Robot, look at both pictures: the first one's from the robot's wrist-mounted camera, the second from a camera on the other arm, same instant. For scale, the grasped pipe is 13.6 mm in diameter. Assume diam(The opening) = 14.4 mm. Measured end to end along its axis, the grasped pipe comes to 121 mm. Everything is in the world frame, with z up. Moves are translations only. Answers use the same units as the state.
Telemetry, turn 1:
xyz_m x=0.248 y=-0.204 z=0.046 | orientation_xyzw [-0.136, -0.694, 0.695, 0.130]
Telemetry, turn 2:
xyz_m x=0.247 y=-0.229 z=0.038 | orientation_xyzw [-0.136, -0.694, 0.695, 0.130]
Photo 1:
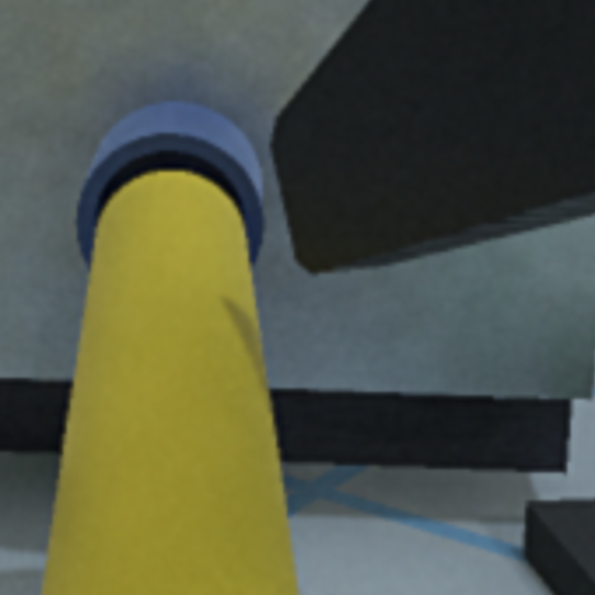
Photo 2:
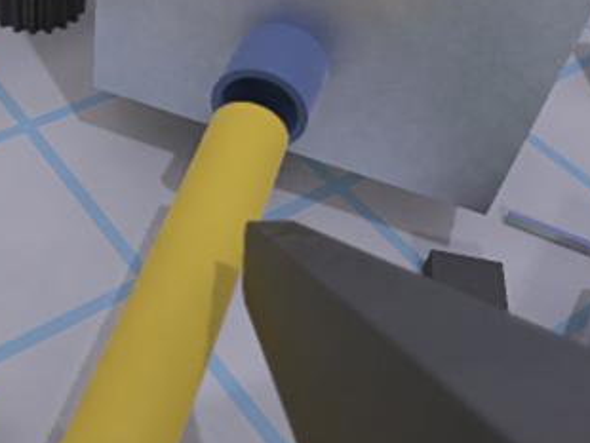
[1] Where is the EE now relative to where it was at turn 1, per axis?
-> x=-0.001 y=-0.025 z=-0.008
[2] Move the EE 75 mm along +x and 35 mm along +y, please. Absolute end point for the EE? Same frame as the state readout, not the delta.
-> x=0.322 y=-0.194 z=0.038
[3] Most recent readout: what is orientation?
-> [-0.136, -0.694, 0.695, 0.130]
